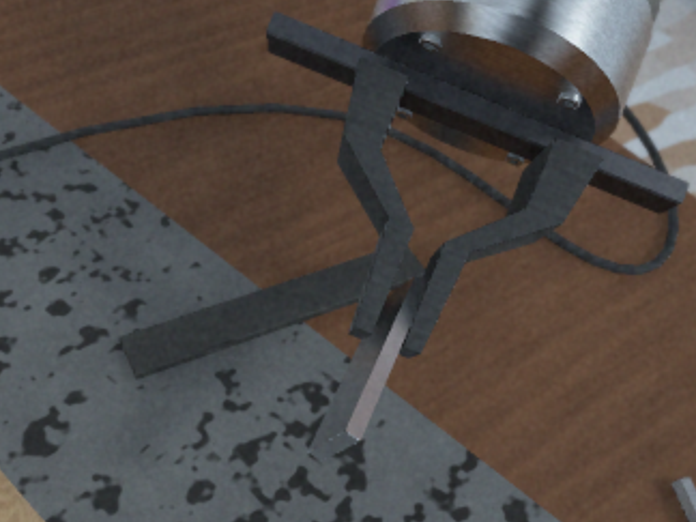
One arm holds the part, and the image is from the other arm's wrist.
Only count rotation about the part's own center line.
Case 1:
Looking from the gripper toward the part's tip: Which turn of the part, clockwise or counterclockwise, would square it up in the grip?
clockwise
